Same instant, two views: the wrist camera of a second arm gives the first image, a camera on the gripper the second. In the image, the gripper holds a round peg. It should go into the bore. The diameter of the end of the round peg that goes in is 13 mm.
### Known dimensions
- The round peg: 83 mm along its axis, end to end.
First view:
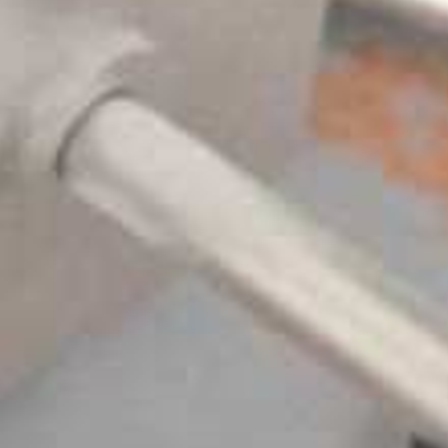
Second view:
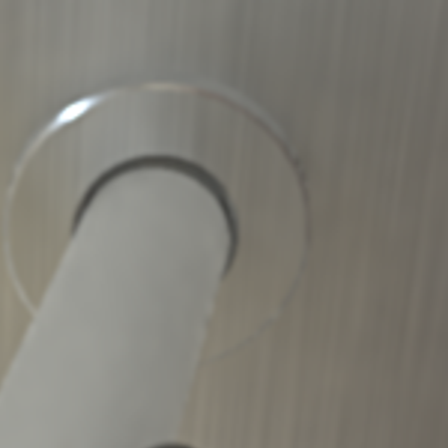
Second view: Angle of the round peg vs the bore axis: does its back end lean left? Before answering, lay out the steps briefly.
Tip at (154, 238)
30 mm back along its center line: (95, 394)
If it were straight, that would be at (150, 386)
The difference has a component of 54.5 px left
At about 13.85 px/mm, that's 54.5 / 13.85 = 3.9 mm
Its back end leans asin(3.9 / 30) = 7° that way, so its tip points right
So: Yes
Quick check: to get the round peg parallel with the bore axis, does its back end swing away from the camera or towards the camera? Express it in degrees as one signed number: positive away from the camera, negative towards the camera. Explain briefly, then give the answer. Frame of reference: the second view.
Tip at (154, 238)
30 mm back along its center line: (95, 394)
If it were straight, that would be at (150, 386)
The difference has a component of 10.5 px away from the camera
At about 12.4 px/mm, that's 10.5 / 12.4 = 0.8 mm
Its back end leans asin(0.8 / 30) = 2° that way, so its tip points towards the camera
So: -2
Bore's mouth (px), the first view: (96, 139)
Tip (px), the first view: (102, 143)
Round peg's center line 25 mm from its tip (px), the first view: (252, 247)
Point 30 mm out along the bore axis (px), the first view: (280, 282)
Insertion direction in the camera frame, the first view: [-0.71, -0.59, 0.39]
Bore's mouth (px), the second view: (155, 234)
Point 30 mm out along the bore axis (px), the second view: (151, 380)
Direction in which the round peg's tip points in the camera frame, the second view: [0.26, -0.48, 0.84]
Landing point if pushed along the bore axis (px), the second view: (154, 234)
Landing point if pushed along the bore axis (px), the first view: (96, 139)
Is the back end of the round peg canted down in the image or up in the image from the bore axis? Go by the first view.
Up
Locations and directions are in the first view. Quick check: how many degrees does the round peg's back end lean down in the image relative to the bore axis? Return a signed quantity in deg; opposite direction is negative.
-3
